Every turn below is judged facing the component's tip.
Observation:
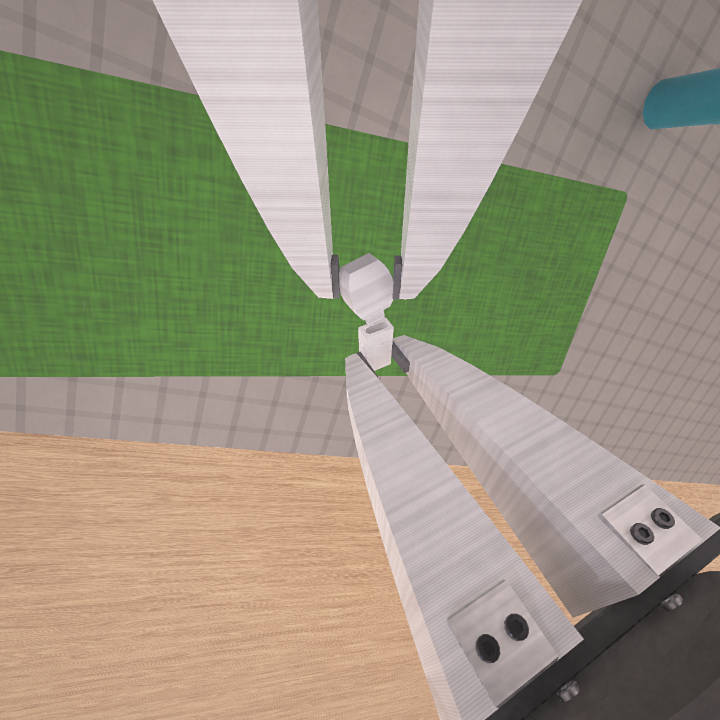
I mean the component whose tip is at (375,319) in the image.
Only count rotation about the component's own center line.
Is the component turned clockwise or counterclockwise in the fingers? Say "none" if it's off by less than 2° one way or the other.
Clockwise

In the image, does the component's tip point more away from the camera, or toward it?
Away

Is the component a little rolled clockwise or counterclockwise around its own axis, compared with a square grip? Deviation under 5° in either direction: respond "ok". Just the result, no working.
Clockwise
